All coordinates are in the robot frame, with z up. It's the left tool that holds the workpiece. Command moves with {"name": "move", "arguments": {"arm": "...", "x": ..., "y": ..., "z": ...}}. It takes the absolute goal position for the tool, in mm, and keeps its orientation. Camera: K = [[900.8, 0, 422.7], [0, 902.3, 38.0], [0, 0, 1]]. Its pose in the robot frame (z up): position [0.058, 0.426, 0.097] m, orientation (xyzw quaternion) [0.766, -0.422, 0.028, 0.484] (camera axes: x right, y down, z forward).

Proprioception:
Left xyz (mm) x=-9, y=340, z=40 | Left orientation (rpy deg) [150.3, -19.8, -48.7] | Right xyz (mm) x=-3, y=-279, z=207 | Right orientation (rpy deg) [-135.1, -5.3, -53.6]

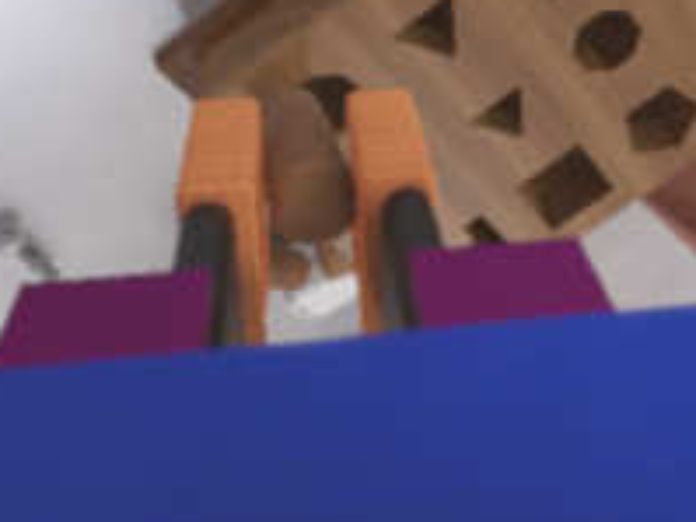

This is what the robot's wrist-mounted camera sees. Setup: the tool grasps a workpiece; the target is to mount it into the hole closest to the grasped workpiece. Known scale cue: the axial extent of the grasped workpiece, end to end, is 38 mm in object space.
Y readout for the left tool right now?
340 mm
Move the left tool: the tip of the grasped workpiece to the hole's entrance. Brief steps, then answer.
Now at x=-9, y=340, z=40
Move by x=4, y=-5, z=0
x: -9 + 4 = -5
y: 340 - 5 = 335
z: 40 + 0 = 40
=> {"name": "move", "arguments": {"arm": "left", "x": -5, "y": 335, "z": 40}}
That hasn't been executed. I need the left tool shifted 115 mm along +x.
{"name": "move", "arguments": {"arm": "left", "x": 106, "y": 340, "z": 40}}
